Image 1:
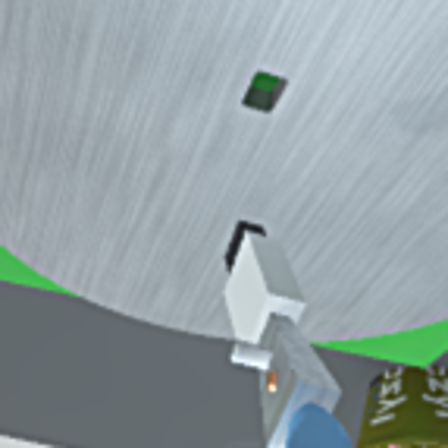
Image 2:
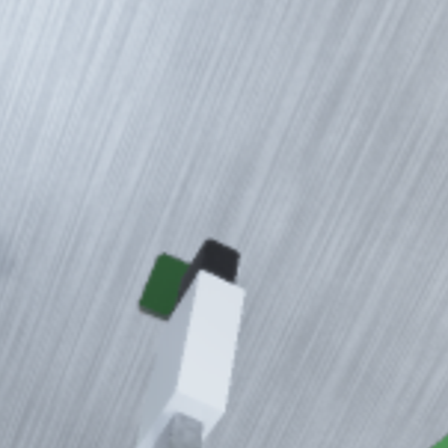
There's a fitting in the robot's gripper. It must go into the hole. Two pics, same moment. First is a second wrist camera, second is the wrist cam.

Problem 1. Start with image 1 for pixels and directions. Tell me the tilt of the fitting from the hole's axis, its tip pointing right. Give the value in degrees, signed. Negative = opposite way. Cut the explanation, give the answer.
-10
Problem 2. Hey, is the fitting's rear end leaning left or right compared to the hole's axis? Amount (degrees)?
10° right
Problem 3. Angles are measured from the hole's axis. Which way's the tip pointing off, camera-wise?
Away from the camera.
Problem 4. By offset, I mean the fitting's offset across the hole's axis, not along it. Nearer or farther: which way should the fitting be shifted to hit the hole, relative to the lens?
Nearer
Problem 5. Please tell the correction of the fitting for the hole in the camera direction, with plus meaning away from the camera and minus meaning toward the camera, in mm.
-7 mm
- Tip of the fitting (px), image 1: (243, 242)
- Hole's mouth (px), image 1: (264, 93)
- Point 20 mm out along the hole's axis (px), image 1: (260, 200)
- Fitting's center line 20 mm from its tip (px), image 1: (265, 308)
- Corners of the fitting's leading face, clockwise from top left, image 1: (238, 218), (264, 225), (248, 265), (223, 258)
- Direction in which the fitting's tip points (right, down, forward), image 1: [-0.19, -0.62, 0.76]
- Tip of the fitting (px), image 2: (210, 265)
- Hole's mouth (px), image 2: (166, 288)
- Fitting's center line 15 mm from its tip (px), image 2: (192, 357)
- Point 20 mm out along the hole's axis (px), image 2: (181, 322)
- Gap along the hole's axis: 23 mm
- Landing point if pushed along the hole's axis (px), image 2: (188, 234)
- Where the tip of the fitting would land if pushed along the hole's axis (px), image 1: (249, 123)
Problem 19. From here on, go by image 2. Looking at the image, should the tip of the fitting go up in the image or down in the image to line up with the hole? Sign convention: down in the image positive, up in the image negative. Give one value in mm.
7
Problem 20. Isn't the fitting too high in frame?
Yes
